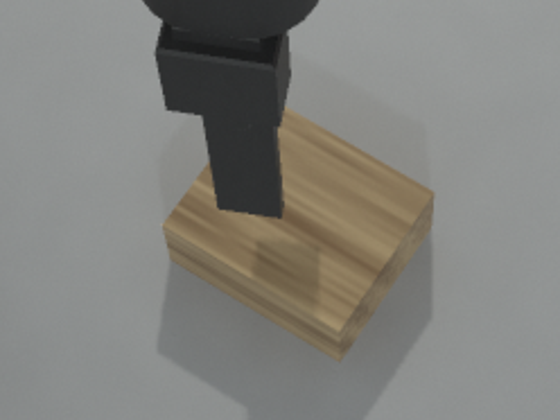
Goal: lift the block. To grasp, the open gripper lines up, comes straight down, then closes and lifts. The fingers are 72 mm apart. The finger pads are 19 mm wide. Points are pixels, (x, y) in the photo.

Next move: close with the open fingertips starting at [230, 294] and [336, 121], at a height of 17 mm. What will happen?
It's held firmly, and lifts cleanly.
